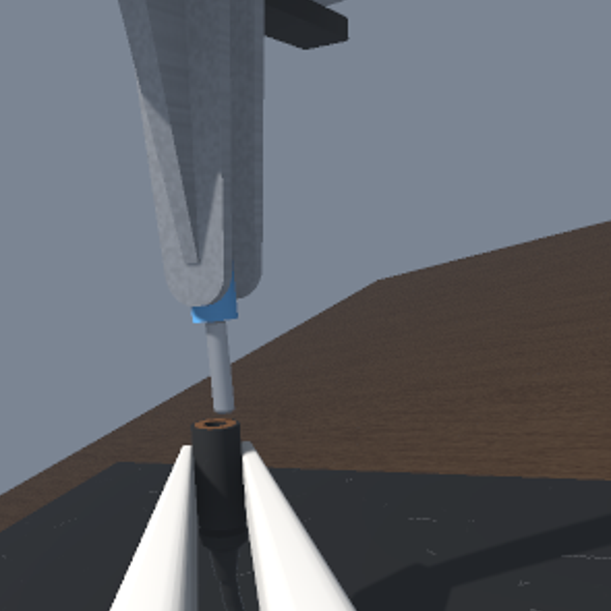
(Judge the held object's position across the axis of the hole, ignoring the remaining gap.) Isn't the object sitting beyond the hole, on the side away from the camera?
Yes

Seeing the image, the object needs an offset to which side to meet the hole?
The left

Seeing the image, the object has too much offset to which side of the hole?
The right

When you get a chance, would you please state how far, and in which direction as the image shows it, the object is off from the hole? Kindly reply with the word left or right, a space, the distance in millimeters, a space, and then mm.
right 2.0 mm
